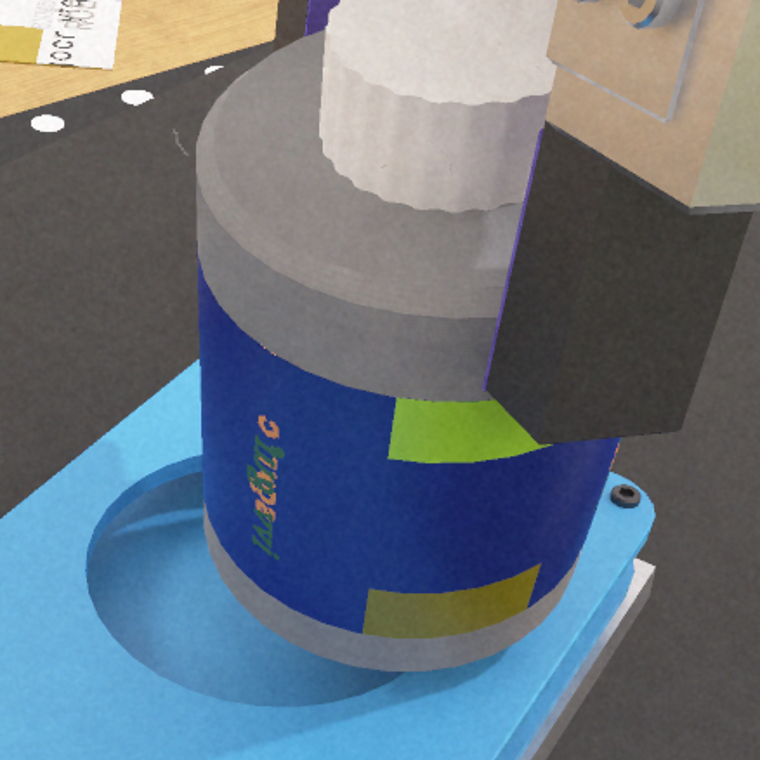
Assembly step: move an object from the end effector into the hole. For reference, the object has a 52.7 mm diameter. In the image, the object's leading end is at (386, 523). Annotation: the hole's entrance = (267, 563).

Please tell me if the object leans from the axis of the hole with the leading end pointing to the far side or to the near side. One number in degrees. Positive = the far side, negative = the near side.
9
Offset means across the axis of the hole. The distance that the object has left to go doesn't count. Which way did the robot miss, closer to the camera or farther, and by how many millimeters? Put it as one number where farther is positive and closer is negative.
+4.7 mm
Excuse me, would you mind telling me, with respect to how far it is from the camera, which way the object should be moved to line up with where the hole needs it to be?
Nearer the camera
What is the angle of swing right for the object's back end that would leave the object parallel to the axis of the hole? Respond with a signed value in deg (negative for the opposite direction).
1
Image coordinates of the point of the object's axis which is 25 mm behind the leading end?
(404, 402)
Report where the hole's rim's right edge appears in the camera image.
(453, 589)
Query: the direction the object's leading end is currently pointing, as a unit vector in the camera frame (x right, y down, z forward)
[0.07, 0.64, 0.77]
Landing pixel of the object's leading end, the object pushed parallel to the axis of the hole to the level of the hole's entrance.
(380, 557)
